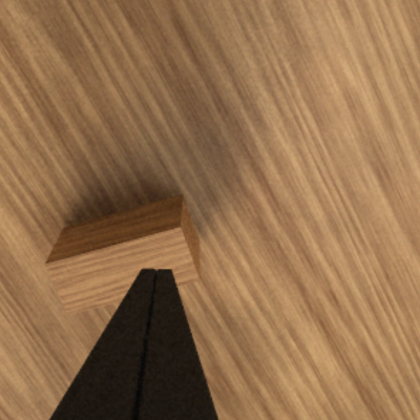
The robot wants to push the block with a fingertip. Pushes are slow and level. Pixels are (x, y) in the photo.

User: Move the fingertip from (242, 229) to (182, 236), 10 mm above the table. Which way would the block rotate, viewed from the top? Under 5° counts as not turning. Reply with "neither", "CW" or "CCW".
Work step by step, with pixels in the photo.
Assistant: In the photo, it goes mostly left.
The center of mass is at (127, 252). Projected to the push's height, it's at (129, 242).
The push's line passes through the center of mass.
Pushing left, through the center of mass, slides it with almost no turn.
Answer: neither
